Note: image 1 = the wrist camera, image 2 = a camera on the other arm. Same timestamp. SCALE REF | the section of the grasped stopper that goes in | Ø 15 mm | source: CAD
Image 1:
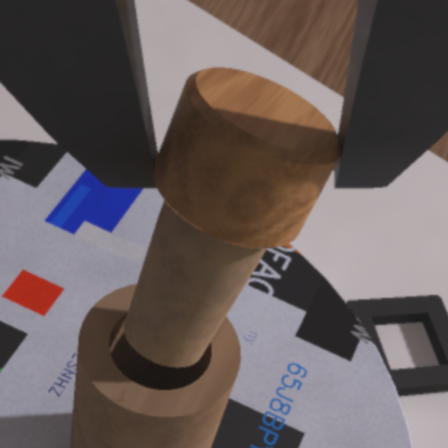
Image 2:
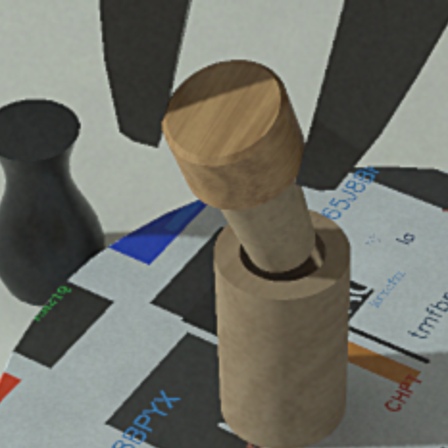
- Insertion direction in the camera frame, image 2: [0.01, 0.63, 0.77]
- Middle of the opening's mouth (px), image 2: (282,251)
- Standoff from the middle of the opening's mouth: 0.22 cm
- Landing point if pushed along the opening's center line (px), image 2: (281,251)
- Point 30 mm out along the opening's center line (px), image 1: (191,208)
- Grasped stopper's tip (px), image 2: (281,242)
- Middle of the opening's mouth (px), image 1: (161,346)
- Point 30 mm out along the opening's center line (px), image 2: (281,117)
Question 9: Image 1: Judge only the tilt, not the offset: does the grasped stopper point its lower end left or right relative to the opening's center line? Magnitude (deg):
10° left
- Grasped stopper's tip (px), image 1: (163,338)
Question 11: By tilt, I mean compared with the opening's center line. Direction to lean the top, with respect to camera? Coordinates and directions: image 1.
Toward the camera.
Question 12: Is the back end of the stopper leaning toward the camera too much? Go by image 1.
No
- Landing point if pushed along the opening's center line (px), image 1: (162,346)
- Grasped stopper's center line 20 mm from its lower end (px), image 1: (212,230)
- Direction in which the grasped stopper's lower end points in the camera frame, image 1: [-0.39, 0.70, 0.60]
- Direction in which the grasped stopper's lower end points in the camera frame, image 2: [0.25, 0.43, 0.87]
